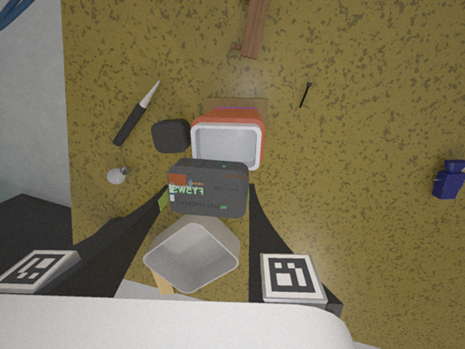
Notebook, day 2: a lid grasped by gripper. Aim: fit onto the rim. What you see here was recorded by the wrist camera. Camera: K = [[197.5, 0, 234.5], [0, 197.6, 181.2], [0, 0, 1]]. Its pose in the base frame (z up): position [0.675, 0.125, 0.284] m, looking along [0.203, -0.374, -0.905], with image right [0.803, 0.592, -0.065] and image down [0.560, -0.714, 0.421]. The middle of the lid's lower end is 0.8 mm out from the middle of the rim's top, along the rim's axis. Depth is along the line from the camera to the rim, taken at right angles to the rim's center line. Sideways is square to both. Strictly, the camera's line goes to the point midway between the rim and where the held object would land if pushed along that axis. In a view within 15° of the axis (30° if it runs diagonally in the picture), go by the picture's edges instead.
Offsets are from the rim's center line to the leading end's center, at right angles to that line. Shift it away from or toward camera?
Toward
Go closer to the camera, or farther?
Closer.
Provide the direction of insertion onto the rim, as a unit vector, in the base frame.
[0.00, 0.00, -1.00]
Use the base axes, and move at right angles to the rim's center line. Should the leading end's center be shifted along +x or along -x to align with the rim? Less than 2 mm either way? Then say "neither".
-x
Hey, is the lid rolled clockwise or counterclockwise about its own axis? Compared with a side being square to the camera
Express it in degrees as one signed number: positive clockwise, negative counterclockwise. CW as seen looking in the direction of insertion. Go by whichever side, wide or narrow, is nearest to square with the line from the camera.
-18.7
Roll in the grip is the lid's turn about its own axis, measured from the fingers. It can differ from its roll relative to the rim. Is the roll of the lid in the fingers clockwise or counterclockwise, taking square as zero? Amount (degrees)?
6.1 degrees clockwise
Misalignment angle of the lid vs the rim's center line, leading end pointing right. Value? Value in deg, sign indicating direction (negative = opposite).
0.0
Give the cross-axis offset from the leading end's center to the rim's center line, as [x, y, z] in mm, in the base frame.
[-7.2, 29.2, 0.0]
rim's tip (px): [225, 148]
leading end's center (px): [212, 182]
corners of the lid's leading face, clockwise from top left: [175, 156], [249, 162], [245, 206], [178, 200]
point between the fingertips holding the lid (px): [210, 188]
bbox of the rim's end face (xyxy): [190, 125, 261, 170]
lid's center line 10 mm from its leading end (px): [209, 188]
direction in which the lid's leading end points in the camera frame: [0.06, -0.42, 0.90]
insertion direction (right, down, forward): [0.06, -0.42, 0.90]
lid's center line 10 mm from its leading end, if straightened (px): [209, 188]
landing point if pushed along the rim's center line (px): [212, 182]
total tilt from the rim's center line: 0.0 degrees
